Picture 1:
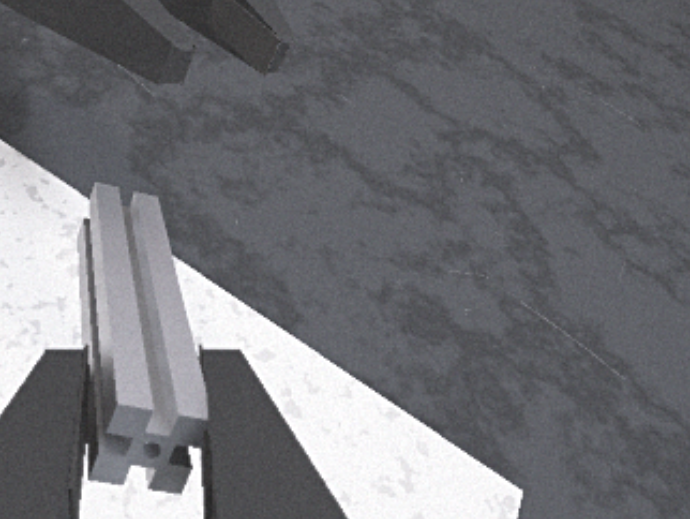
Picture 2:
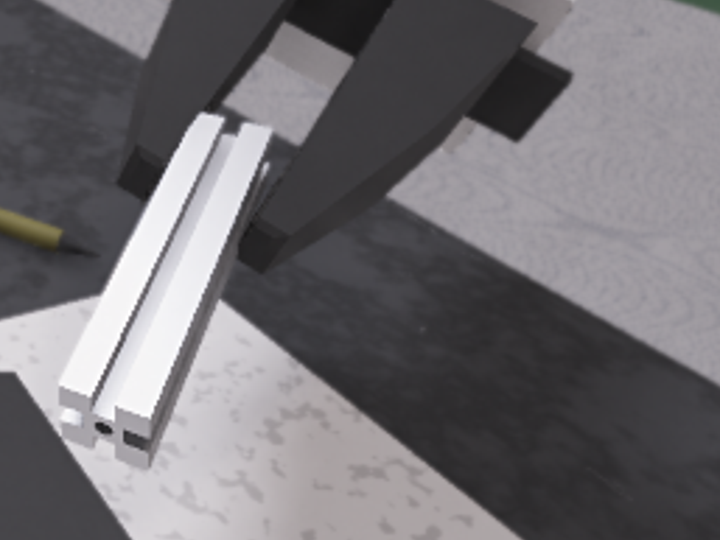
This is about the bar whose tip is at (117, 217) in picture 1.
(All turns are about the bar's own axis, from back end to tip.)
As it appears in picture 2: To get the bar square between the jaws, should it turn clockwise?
yes
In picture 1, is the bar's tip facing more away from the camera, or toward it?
away
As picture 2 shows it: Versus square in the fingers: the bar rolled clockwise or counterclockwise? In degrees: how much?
counterclockwise, 18°
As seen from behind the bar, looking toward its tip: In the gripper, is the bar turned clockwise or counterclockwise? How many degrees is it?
clockwise, 18°
